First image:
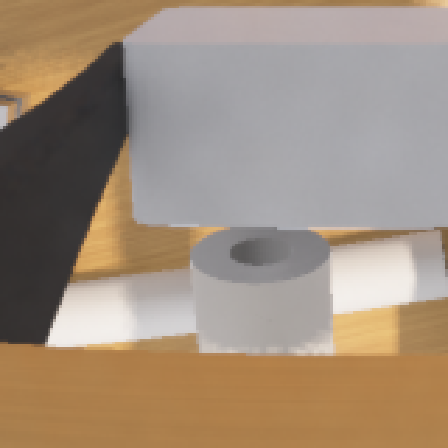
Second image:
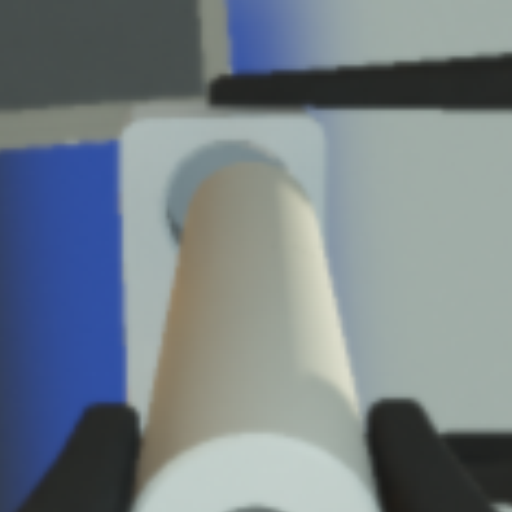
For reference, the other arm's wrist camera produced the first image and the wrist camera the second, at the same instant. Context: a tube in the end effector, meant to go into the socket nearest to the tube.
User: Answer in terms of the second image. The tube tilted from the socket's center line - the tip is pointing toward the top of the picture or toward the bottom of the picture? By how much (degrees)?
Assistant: up, 0.9 degrees

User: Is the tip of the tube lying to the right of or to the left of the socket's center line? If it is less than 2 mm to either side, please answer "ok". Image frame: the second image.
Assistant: right

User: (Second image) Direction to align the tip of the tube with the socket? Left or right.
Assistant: left

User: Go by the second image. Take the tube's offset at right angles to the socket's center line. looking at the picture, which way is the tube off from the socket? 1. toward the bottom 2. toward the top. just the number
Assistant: 1

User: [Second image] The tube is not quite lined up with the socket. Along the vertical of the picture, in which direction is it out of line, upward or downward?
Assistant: Downward
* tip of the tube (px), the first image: (260, 251)
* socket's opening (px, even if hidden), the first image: (252, 190)
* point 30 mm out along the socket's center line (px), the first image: (258, 366)
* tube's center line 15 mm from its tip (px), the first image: (265, 337)
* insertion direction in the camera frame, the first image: [0.00, -0.98, -0.20]
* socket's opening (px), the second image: (231, 209)
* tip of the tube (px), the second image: (250, 225)
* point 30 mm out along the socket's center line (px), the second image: (242, 243)
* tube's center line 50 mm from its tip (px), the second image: (251, 298)
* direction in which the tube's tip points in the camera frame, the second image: [-0.01, -0.35, 0.94]
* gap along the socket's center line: 8.8 mm
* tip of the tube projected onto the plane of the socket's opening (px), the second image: (246, 216)
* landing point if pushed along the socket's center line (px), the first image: (258, 196)
